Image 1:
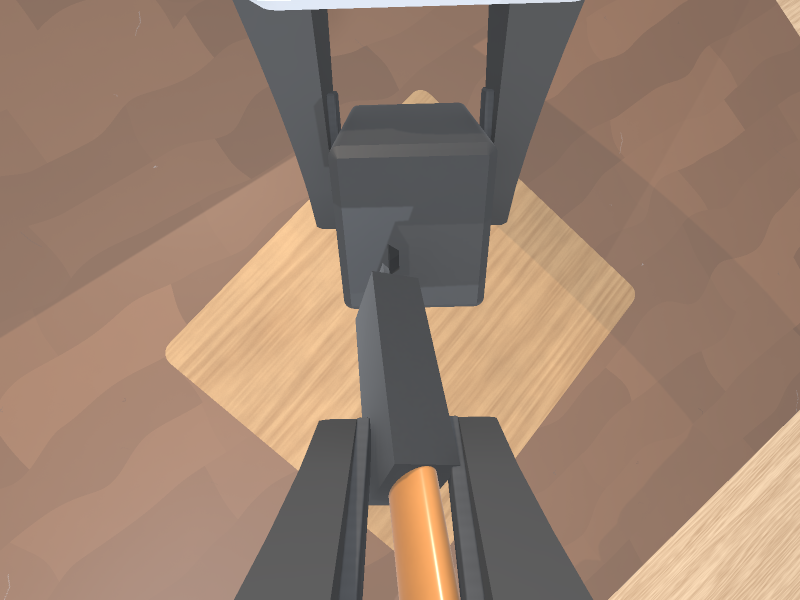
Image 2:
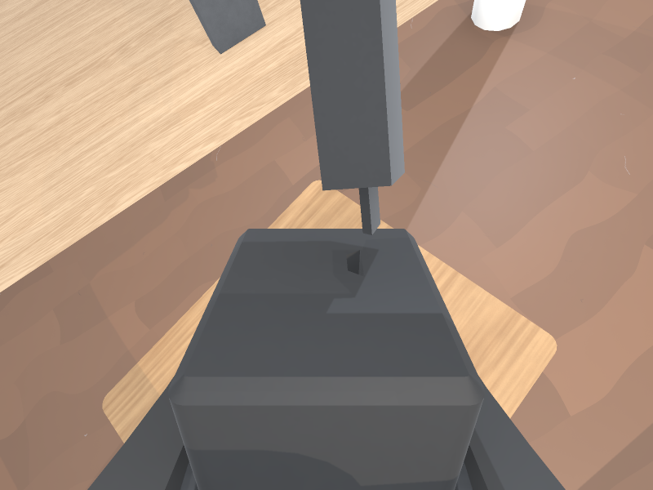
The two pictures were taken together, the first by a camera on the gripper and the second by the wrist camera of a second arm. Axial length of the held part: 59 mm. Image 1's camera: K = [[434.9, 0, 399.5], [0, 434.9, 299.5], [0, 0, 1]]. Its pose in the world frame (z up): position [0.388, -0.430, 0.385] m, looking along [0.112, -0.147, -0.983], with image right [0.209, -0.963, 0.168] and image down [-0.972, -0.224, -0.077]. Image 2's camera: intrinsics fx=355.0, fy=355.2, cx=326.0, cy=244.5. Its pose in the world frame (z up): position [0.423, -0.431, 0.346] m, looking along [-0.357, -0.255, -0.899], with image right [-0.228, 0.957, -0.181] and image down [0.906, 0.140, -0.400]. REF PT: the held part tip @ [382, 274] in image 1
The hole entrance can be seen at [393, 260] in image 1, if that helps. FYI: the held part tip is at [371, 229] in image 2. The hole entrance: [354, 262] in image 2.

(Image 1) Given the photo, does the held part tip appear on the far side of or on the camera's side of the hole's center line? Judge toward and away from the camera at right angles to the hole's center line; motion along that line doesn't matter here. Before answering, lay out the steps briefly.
Image 1: leading end at [382, 274], hole at [393, 260]
Image 2: leading end at [371, 229], hole at [354, 262]
Let g be the gap along the axis, d the offset away from image 1's camera, and s the offset to the right in image 1
s ≈ -2.2 mm
In image 1 it looks 3.0 mm out along the axis: 0.46 g + 0.89 d + 0.02 s = 3.0
In image 2 it looks 4.8 mm out along the axis: 0.85 g + 0.52 d - 0.01 s = 4.8
Solving: g = 5.2 mm, d = 0.8 mm
So: far side

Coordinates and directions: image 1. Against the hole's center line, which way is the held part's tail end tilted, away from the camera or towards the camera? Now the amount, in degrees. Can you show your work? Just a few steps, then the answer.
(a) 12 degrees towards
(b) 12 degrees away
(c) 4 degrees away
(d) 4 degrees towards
If it were straight, the held part would be seen about 30° from end-on
It's seen about 42° from end-on
Its tail end leans 42 - 30 = 12° away from the camera, so its leading end points towards the camera
So: b

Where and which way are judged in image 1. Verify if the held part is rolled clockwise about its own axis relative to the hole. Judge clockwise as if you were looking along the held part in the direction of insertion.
yes

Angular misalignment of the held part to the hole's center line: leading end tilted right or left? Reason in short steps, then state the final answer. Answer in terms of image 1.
Leading end at [382, 274]
50 mm back along its center line: [421, 554]
If it were straight, that would be at [366, 516]
The difference has a component of 59.4 px right
At about 9.06 px/mm, that's 59.4 / 9.06 = 6.6 mm
Its tail end leans asin(6.6 / 50) = 8° that way, so its leading end points left
So: left
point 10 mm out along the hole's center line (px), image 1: [393, 284]
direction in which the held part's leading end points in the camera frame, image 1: [-0.12, -0.70, 0.70]
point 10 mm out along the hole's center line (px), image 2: [357, 199]
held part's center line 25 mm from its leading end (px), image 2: [355, 33]
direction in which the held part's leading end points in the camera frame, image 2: [0.12, 0.95, 0.28]
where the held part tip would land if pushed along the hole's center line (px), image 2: [369, 260]
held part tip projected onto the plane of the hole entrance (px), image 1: [383, 262]
